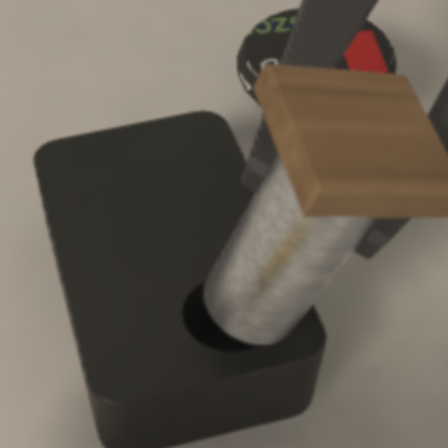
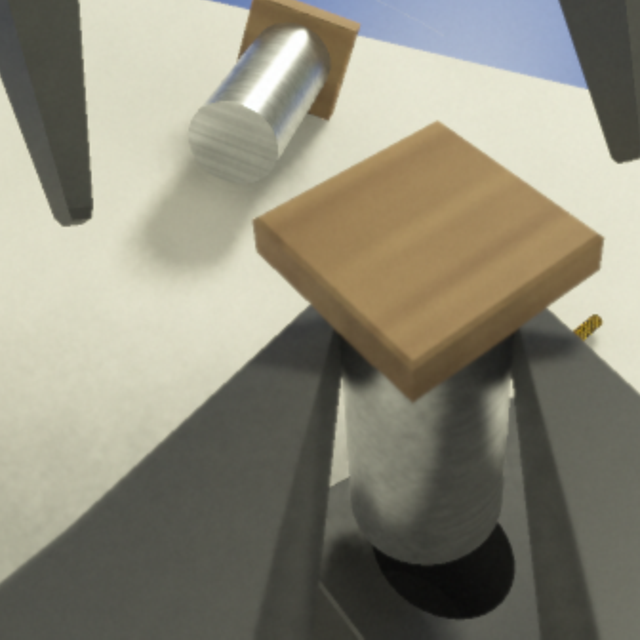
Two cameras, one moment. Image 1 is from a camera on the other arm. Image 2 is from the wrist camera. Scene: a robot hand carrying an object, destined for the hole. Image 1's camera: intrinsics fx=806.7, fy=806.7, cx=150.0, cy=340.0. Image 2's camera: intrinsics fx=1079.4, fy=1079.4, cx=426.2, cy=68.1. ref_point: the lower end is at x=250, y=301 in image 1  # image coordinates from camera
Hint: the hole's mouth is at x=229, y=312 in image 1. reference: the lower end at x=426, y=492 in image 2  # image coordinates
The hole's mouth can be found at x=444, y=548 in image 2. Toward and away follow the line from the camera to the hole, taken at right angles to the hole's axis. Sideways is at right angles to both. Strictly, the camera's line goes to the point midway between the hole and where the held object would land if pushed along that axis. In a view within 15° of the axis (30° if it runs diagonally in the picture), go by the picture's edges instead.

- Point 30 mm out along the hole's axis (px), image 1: x=236, y=211
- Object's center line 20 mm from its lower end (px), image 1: x=293, y=238
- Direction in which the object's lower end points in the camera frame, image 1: [-0.27, 0.52, 0.81]
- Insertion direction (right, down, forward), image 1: [0.04, 0.57, 0.82]
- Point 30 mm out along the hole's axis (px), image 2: x=519, y=388
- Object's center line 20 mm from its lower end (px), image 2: x=426, y=392
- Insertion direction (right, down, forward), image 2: [-0.29, 0.84, 0.46]
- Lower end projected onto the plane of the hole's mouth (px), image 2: x=408, y=532
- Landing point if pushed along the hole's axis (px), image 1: x=248, y=326
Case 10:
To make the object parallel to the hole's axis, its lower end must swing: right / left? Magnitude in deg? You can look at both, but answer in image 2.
Left, 13°
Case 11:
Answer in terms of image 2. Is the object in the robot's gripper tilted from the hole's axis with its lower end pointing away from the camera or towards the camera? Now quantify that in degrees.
Away, 12°
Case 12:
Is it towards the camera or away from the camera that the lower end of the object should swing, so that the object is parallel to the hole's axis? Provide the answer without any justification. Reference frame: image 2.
Towards
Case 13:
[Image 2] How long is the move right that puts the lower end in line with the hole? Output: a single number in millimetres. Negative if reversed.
+5
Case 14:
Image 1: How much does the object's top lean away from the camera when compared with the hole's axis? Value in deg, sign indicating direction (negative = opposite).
0
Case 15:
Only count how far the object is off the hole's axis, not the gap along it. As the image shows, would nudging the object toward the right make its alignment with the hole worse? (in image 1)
Yes
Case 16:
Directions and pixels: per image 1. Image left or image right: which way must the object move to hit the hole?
Image left
